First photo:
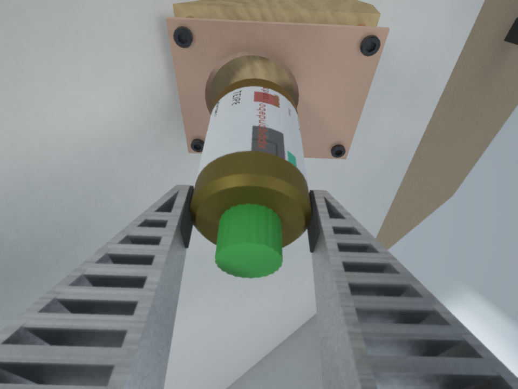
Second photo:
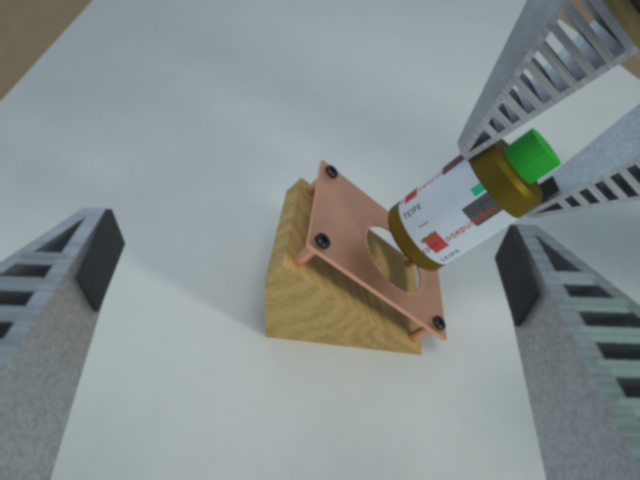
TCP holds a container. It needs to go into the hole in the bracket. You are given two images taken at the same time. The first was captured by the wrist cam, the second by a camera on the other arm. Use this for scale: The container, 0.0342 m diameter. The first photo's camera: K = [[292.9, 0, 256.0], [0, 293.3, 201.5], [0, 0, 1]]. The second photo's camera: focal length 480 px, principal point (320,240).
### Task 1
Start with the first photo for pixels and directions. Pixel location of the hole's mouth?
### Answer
(251,100)

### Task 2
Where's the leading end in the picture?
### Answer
(254,117)

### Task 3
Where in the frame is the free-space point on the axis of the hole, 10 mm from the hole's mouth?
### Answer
(251,112)

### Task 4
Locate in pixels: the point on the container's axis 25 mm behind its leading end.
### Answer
(253,157)

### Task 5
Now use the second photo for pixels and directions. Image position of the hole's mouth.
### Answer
(396,257)

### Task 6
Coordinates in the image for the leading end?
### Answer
(411,240)

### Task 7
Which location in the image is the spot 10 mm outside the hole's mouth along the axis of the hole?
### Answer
(412,245)

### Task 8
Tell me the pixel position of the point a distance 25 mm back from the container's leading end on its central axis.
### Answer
(456,208)

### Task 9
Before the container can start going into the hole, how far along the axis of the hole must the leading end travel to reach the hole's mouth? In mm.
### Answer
11.1 mm

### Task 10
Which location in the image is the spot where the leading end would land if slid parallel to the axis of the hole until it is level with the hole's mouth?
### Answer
(393,252)

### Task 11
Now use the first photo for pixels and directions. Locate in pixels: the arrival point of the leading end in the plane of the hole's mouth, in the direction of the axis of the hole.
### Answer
(255,103)

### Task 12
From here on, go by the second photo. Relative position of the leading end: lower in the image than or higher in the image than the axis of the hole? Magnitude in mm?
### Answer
2.2 mm higher

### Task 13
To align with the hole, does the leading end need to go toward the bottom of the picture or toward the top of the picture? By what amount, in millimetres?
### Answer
2.2 mm down

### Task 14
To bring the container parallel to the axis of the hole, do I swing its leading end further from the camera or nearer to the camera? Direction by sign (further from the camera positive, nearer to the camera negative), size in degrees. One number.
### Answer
0
